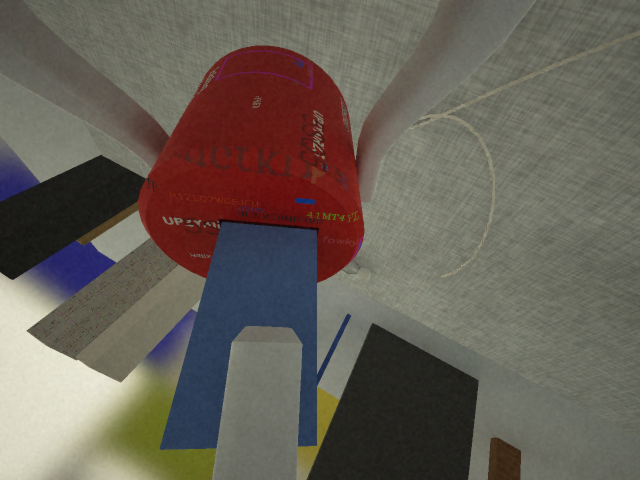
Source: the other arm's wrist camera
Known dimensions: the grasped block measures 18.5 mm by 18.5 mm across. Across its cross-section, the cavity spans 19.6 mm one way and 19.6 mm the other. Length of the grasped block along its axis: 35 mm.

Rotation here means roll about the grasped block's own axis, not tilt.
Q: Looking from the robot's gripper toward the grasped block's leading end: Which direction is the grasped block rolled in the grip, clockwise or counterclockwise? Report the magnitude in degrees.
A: Counterclockwise, 5.7 degrees
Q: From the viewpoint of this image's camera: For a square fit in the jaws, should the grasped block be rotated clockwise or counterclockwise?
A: Clockwise
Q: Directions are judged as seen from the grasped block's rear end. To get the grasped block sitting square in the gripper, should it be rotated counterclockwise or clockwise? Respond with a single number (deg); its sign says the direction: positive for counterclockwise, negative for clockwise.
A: -5.7
